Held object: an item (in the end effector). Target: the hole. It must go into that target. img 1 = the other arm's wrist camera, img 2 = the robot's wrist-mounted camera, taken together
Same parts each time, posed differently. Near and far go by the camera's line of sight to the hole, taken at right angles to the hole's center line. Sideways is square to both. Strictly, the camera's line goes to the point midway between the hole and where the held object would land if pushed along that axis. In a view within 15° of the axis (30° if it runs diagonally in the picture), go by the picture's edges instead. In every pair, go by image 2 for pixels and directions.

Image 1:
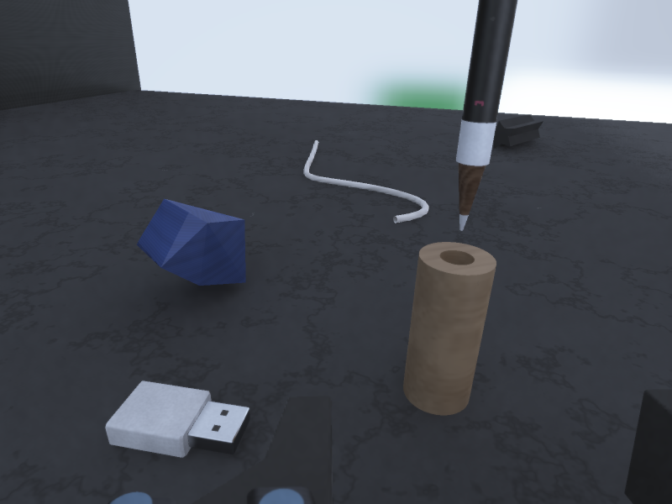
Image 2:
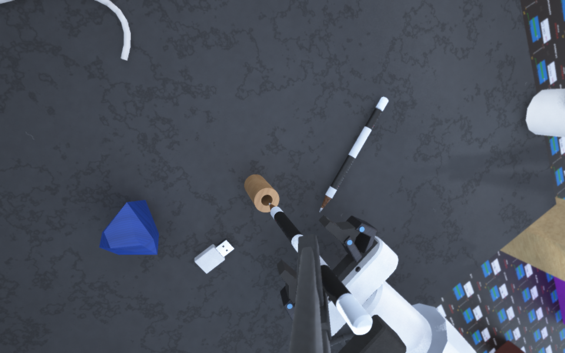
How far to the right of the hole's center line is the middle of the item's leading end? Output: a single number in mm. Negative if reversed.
0
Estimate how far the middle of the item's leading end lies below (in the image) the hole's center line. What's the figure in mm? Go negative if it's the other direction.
0
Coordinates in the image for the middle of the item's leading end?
(269, 203)
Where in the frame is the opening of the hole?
(266, 200)
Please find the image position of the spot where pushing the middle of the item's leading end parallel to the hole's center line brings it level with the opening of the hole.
(266, 200)

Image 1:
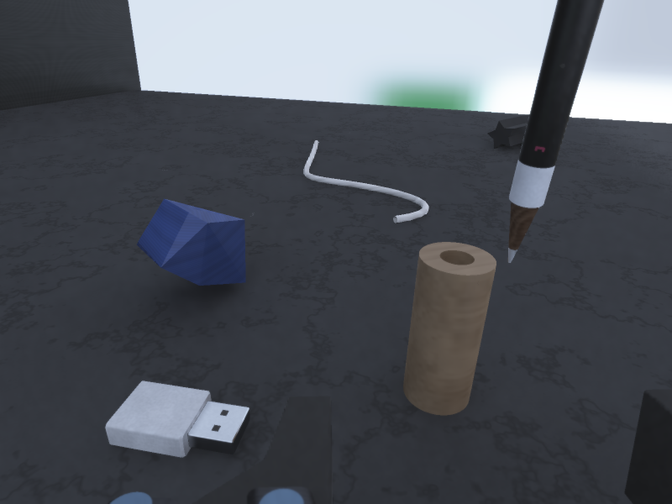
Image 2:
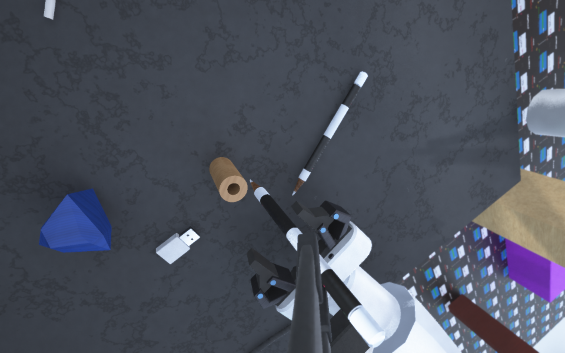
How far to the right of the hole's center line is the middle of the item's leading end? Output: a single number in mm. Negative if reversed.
12
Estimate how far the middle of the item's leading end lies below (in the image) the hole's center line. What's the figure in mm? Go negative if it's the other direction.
-5
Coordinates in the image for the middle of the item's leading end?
(250, 180)
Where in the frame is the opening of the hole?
(233, 189)
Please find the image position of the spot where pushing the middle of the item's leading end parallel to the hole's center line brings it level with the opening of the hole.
(249, 179)

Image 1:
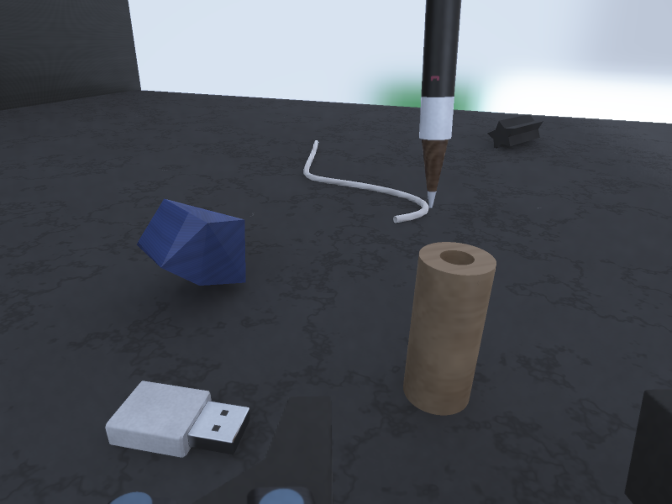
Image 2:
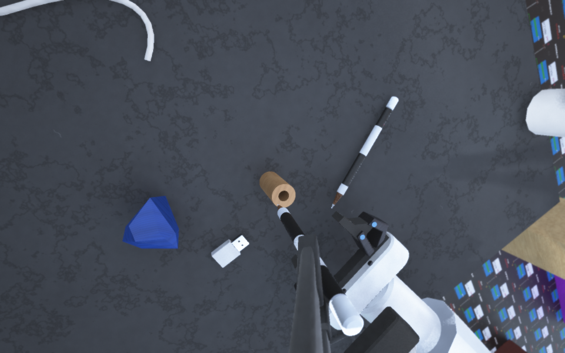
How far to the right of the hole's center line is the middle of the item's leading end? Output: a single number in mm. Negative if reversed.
-8
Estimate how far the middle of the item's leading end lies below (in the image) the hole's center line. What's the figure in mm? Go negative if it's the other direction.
2
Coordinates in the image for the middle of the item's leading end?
(277, 204)
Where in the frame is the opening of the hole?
(283, 196)
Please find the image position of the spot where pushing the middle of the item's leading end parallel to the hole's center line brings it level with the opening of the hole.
(273, 199)

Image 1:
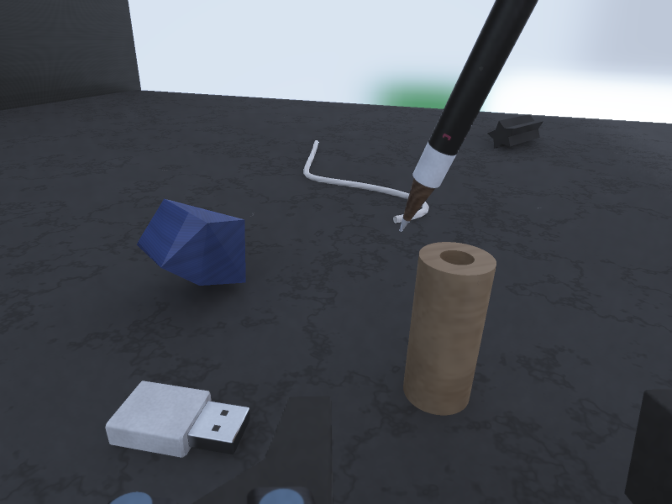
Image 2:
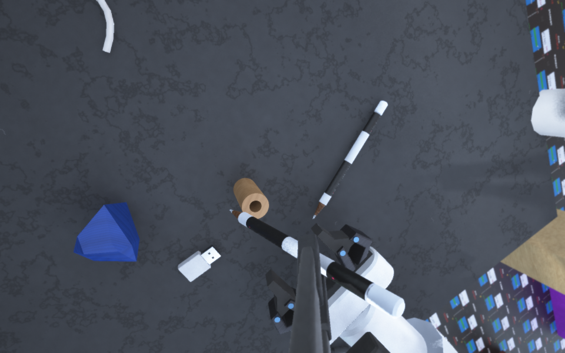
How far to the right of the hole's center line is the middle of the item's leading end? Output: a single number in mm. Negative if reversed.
-17
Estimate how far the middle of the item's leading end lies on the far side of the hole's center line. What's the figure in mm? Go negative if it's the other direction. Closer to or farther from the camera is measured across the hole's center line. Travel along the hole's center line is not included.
-7
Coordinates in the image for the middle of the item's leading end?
(230, 210)
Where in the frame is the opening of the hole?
(255, 206)
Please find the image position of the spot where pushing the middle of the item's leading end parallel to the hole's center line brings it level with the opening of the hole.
(229, 209)
